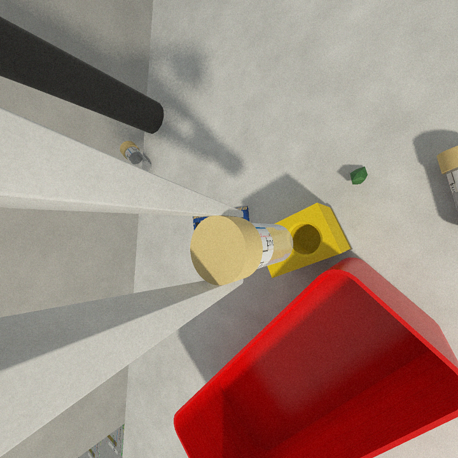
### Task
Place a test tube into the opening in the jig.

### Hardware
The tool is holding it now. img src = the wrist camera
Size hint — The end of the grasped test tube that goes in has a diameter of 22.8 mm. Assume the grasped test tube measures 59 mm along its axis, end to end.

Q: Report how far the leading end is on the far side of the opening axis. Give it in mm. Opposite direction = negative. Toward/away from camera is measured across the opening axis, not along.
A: 0.3
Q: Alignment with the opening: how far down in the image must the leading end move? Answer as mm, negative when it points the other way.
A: -0.3
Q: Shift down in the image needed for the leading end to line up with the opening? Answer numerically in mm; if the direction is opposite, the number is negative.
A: -0.3
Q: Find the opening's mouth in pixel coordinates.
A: (303, 239)
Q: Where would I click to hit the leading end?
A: (275, 243)
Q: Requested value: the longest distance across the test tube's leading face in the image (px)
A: 34
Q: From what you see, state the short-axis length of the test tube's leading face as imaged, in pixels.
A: 32
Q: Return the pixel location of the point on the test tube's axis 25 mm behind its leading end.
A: (255, 245)
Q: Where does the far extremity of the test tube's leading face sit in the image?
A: (259, 245)
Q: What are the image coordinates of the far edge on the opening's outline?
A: (288, 241)
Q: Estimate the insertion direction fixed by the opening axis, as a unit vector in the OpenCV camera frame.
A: [0.56, 0.00, 0.83]
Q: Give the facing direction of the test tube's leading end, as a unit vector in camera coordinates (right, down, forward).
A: [0.56, 0.00, 0.83]
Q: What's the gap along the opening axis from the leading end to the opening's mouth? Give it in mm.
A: Unclear at this size: probably 53 to 73 mm. A closer look would settle it.
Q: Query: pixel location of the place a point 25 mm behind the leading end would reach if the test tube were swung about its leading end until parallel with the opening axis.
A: (255, 245)
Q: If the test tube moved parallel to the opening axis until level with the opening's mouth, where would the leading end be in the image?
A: (303, 239)
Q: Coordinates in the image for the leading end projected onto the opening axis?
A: (275, 242)
